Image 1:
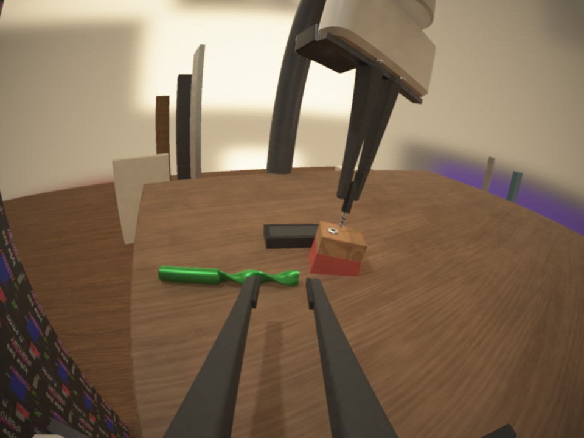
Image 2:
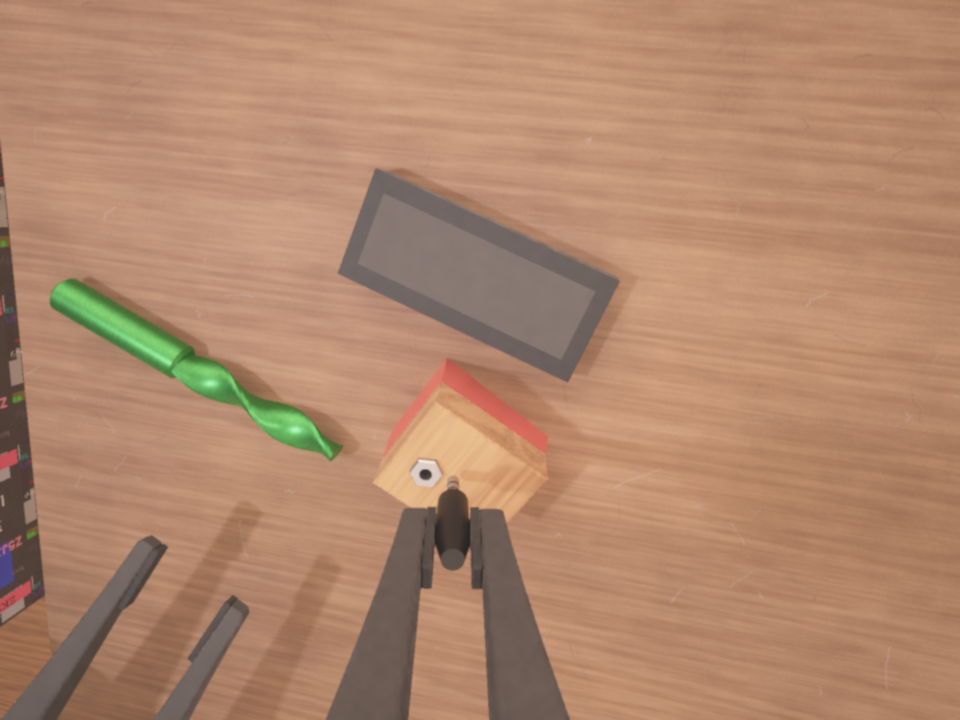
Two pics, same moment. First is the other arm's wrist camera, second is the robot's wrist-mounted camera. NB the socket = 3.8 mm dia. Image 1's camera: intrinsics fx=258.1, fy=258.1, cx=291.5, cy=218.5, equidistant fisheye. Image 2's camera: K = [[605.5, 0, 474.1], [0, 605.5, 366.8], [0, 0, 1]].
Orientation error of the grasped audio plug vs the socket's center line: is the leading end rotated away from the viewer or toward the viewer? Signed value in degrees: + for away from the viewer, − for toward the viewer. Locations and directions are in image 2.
7.0
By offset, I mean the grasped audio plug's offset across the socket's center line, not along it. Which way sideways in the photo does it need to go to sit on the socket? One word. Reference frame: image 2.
left
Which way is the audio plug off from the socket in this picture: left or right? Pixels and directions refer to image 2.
right
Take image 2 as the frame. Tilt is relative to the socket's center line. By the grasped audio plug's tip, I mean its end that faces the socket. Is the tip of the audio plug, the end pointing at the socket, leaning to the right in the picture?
No
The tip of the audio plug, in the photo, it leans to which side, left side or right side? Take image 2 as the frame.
left
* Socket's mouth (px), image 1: (333, 230)
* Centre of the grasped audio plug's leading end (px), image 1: (340, 227)
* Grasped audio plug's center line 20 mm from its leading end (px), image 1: (347, 205)
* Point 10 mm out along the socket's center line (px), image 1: (336, 219)
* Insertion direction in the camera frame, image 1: [-0.22, 0.90, 0.38]
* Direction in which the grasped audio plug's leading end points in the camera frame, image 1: [-0.23, 0.94, 0.25]
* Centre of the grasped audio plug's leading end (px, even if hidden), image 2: (453, 480)
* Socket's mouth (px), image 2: (425, 474)
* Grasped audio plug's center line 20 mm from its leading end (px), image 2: (452, 513)
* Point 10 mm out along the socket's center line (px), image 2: (420, 493)
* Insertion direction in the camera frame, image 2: [0.05, -0.34, 0.94]
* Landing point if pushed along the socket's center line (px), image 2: (453, 476)
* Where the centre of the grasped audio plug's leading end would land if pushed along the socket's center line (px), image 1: (340, 229)
